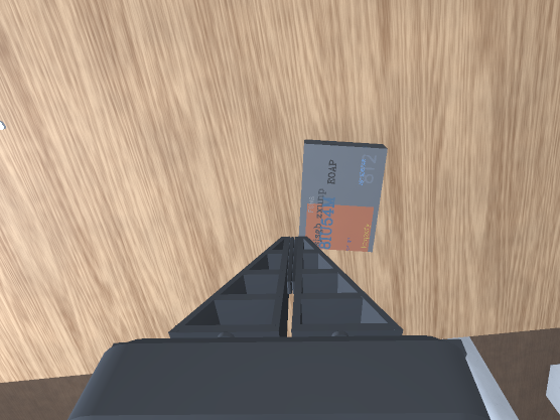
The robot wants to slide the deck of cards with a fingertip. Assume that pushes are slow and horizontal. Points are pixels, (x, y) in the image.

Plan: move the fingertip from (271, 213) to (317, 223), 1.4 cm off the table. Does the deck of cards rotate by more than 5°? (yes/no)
yes
